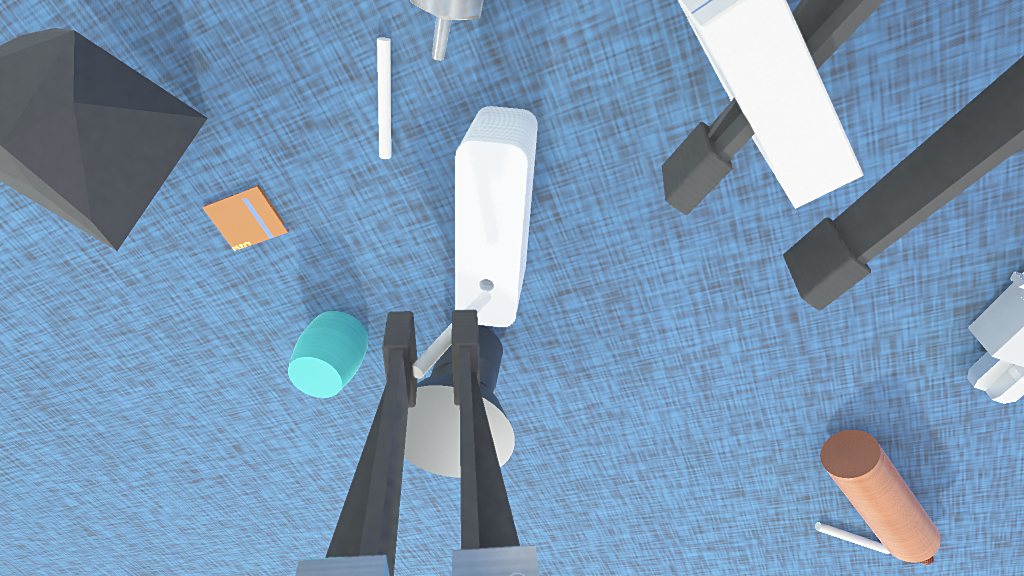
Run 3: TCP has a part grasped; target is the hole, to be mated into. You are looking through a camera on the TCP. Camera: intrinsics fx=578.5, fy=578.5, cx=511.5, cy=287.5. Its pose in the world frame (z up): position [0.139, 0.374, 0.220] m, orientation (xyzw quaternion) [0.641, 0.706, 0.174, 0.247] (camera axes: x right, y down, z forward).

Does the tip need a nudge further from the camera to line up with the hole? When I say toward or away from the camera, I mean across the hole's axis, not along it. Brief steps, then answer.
Tip at (485, 296), hole at (486, 285)
Gap along the axis ≈ 11.3 mm
Pushed straight in, it lands at (490, 279)
Its miss has a component of 7.4 px nearer to the camera
Scale that way ≈ 2.13 px/mm
Offset = 7.4 / 2.13 = 3.5 mm
Answer: Yes
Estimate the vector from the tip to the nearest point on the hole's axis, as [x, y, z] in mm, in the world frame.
[3.2, -1.5, 0.0]
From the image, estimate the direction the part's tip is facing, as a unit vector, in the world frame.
[-0.02, 0.32, -0.95]
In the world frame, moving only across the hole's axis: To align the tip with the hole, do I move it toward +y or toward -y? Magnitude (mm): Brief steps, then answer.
Move to the right ≈ -0.8 mm, along [0.19, 0.98, 0.00]
Move further from the camera ≈ 3.5 mm, along [0.98, -0.19, 0.00]
y: -0.8 × 0.98 + 3.5 × -0.19 = -1.4 mm
Answer: -y, 1.4 mm
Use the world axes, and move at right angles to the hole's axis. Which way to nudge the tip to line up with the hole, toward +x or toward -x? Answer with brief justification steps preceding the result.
Move to the right ≈ -0.8 mm, along [0.19, 0.98, 0.00]
Move further from the camera ≈ 3.5 mm, along [0.98, -0.19, 0.00]
x: -0.8 × 0.19 + 3.5 × 0.98 = 3.3 mm
Answer: +x
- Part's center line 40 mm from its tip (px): (425, 361)
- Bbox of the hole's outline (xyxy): [479, 279, 493, 291]
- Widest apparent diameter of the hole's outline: 15 px
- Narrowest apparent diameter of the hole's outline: 12 px
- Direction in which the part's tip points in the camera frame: [0.44, -0.51, 0.74]
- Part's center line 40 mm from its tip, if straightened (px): (464, 370)
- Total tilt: 19°
